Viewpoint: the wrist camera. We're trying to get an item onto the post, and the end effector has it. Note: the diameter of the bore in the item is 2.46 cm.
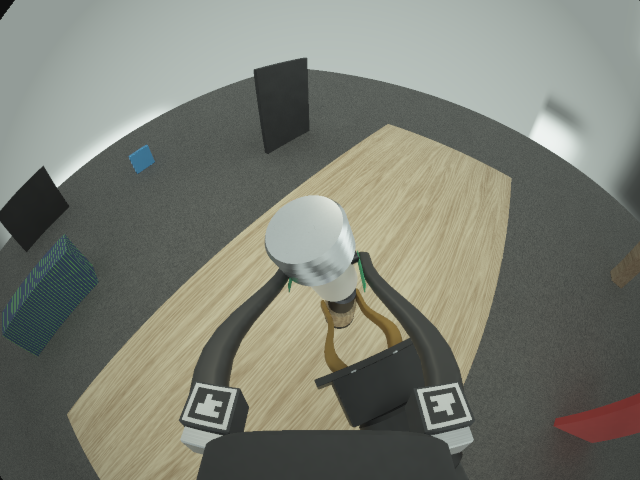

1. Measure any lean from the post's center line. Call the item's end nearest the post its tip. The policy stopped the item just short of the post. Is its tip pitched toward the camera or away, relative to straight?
Its tip is pitched away from the camera.

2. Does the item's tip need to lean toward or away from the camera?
It needs to lean toward the camera.

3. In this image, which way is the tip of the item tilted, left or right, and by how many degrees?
Right, 15 degrees

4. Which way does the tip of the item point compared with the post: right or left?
Right

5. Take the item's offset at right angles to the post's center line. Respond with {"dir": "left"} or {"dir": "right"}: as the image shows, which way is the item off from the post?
{"dir": "left"}
